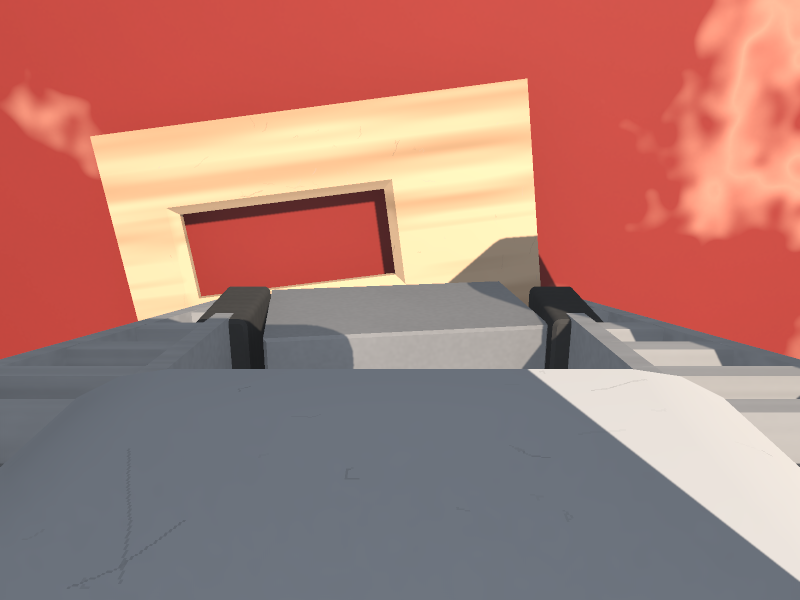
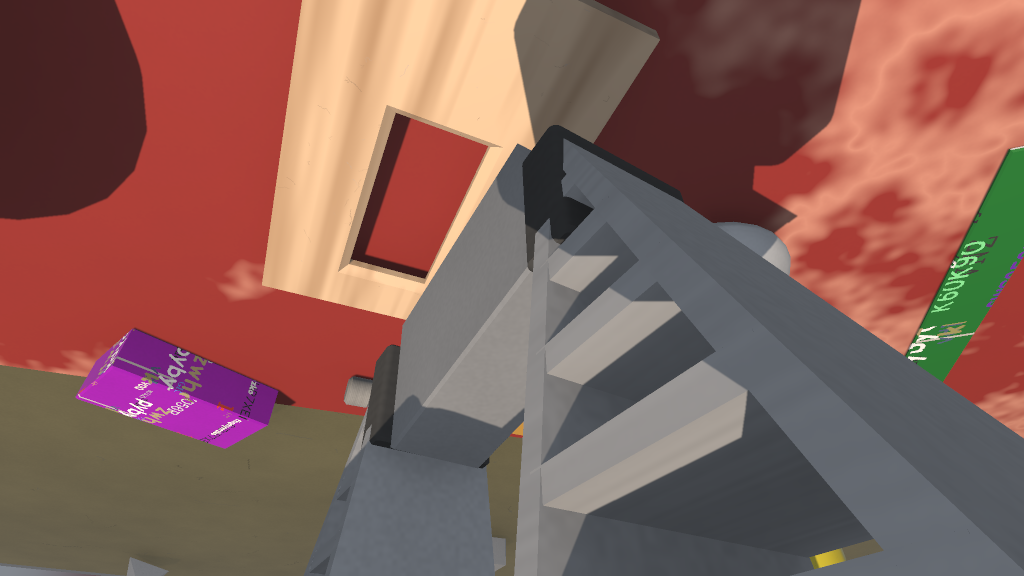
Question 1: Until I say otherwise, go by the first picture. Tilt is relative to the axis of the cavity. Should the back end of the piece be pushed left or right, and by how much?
Left, 8°

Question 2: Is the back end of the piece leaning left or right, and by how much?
Right, 8°

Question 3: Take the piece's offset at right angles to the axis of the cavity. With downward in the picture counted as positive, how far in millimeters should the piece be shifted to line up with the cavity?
-8.0 mm

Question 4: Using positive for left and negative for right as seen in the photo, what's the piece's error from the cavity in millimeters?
-22.4 mm

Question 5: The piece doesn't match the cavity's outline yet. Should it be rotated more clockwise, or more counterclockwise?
It should be rotated more counterclockwise.

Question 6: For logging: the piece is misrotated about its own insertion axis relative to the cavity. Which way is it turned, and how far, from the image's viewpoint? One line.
clockwise 7 degrees
